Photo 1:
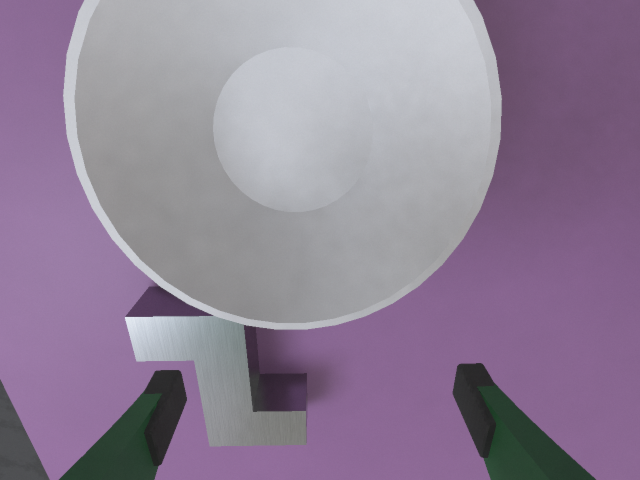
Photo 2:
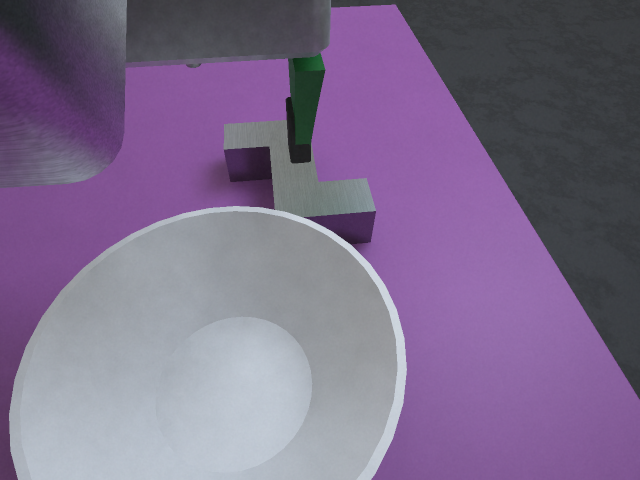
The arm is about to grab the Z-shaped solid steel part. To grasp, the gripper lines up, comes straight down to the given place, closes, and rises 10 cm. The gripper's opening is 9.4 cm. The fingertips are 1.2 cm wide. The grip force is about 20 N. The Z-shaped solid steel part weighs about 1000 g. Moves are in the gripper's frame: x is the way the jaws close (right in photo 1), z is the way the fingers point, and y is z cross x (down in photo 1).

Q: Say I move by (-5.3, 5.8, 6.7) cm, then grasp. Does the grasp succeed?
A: Yes

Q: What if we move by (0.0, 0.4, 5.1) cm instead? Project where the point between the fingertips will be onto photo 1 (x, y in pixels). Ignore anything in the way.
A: (318, 307)

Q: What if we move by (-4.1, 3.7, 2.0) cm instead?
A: (227, 413)
